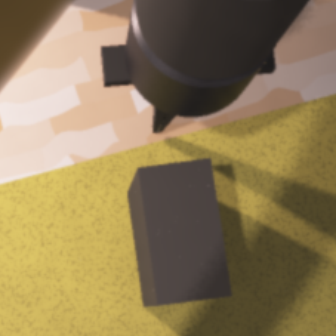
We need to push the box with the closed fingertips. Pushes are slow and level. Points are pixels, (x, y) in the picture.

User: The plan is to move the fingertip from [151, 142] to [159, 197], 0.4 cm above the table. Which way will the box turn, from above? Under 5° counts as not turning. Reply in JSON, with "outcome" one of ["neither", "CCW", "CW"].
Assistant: {"outcome": "neither"}
